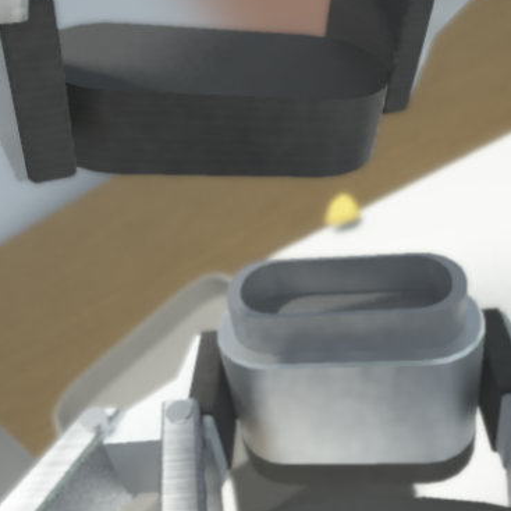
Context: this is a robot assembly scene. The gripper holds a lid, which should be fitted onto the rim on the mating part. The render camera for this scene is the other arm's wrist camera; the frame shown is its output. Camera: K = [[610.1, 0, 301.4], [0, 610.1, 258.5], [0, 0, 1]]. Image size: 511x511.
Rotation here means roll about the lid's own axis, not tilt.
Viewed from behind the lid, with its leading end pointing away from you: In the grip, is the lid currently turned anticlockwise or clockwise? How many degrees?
Clockwise, 23°
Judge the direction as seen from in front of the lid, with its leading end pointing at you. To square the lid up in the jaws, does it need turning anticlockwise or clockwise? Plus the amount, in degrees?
Clockwise, 23°
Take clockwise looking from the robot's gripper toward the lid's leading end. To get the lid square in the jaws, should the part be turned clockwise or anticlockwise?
Anticlockwise
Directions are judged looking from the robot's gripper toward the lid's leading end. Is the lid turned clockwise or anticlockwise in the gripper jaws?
Clockwise
